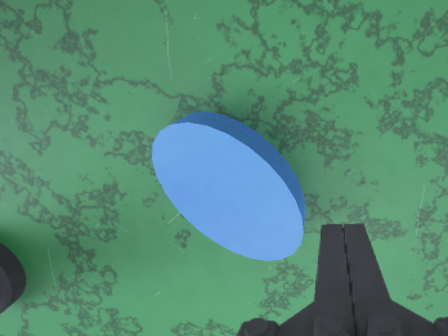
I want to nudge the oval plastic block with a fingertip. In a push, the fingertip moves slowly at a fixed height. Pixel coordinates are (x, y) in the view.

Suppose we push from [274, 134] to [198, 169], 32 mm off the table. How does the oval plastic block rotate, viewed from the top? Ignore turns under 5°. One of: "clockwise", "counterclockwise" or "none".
counterclockwise
